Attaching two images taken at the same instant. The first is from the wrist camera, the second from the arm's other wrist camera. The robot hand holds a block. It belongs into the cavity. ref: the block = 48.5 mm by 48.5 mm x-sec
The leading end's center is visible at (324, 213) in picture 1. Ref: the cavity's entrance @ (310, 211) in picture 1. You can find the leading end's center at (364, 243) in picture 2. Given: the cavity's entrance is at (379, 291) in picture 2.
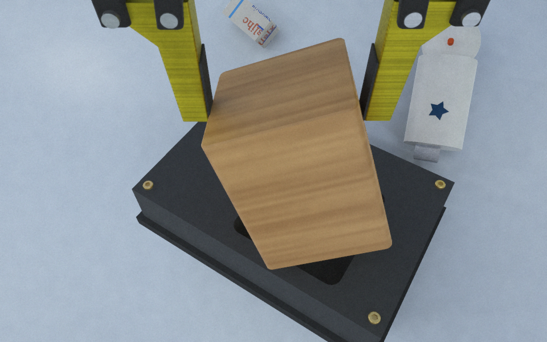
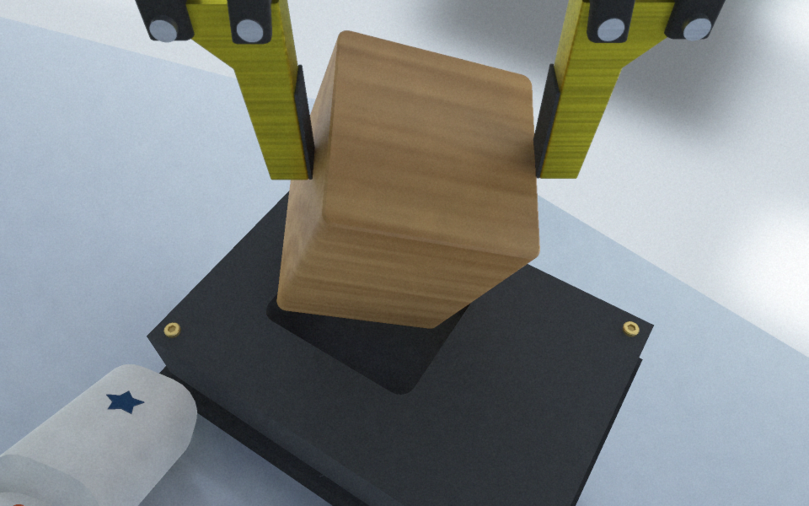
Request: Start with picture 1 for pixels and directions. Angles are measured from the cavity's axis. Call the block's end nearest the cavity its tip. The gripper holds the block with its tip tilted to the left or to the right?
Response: The tip is tilted to the right.

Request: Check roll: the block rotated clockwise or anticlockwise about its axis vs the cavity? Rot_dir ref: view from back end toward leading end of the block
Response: anticlockwise

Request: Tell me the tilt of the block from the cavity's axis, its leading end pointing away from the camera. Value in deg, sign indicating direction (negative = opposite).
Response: -11

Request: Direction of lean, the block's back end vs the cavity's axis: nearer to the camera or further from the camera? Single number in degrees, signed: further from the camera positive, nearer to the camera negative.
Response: 11

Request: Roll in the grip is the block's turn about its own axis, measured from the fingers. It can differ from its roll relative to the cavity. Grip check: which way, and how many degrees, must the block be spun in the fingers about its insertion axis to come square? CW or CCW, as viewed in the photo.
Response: CCW 2°

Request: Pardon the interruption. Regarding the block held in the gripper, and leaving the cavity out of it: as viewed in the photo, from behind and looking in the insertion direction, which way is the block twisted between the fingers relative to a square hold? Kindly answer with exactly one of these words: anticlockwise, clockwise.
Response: clockwise

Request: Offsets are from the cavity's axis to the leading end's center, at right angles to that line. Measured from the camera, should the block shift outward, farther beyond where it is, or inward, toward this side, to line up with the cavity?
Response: Outward

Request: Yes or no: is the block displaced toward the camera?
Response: Yes

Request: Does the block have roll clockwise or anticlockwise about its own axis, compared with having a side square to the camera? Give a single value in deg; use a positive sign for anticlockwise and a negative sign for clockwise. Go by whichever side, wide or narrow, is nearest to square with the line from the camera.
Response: -11
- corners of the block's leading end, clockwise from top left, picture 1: (272, 187), (373, 164), (391, 247), (268, 270)
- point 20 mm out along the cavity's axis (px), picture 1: (314, 186)
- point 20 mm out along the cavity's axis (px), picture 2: (377, 253)
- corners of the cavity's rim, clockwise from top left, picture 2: (358, 202), (493, 269), (405, 400), (259, 313)
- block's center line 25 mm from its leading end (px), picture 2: (388, 210)
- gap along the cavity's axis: 13.0 mm
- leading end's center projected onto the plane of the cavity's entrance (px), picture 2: (366, 267)
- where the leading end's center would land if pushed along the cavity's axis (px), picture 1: (321, 228)
